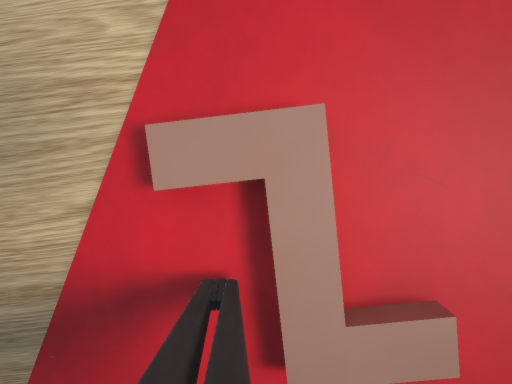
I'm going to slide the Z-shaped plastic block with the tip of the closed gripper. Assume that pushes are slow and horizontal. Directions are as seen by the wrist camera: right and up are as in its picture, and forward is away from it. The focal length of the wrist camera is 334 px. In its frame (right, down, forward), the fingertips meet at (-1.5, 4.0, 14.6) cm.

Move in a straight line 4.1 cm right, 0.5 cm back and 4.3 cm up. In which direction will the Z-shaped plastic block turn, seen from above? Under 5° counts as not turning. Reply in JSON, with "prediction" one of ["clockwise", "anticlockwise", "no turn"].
{"prediction": "clockwise"}

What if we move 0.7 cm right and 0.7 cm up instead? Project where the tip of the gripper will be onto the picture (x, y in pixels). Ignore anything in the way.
(236, 266)

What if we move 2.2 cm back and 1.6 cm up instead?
(214, 255)

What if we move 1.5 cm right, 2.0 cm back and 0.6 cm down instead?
(255, 313)

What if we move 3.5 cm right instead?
(300, 283)
